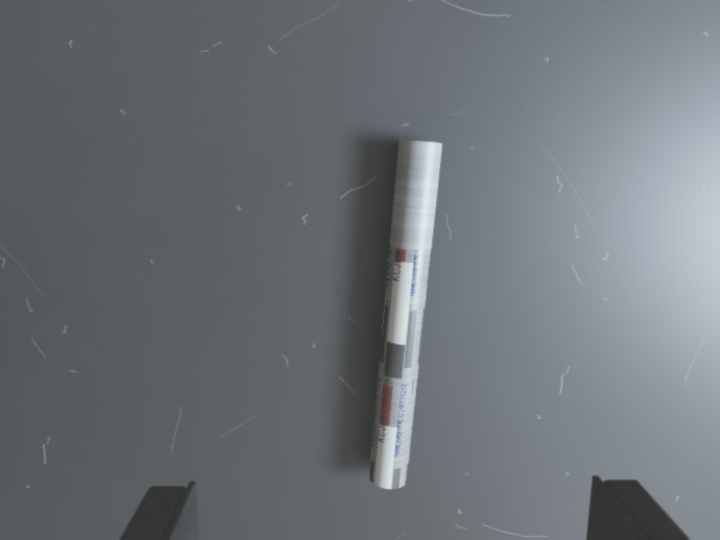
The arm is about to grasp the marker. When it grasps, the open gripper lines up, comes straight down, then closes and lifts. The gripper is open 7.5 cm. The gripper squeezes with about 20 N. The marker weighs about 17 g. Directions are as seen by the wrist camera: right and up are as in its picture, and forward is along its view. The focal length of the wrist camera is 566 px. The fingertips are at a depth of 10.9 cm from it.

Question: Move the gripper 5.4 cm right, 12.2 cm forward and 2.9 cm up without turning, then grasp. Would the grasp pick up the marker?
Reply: No

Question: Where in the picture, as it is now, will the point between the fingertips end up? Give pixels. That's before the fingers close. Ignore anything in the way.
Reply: [509, 315]

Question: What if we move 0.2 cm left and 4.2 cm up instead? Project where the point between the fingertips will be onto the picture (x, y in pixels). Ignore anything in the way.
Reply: [386, 297]

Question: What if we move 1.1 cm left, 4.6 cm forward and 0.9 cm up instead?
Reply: [343, 412]

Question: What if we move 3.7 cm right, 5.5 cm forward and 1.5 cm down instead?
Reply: [511, 486]

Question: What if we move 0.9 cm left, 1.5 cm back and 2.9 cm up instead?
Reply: [345, 382]
